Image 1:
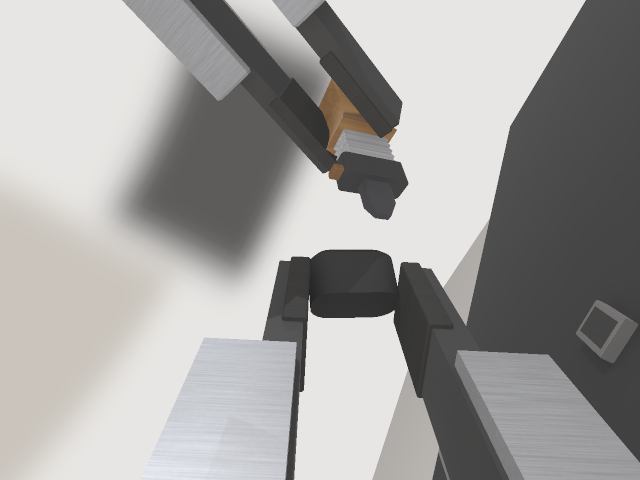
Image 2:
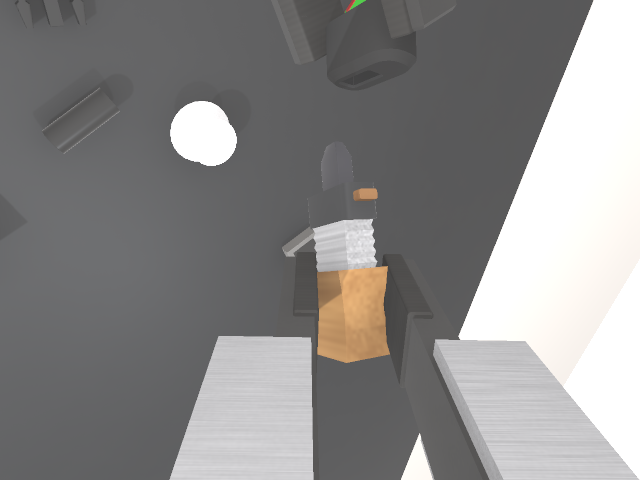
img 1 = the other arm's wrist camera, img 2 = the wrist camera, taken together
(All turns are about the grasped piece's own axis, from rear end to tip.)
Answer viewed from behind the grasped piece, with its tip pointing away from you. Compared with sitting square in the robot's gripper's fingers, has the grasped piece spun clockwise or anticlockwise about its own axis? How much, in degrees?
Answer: 24.6° clockwise

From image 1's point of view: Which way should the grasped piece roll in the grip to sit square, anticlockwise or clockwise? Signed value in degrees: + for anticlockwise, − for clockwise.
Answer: -24.6

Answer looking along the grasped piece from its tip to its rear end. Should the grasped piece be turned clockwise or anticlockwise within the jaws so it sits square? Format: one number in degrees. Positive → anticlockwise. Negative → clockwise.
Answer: -24.6

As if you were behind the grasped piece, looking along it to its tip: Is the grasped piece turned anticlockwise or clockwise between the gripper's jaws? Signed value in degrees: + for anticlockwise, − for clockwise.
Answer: -24.6
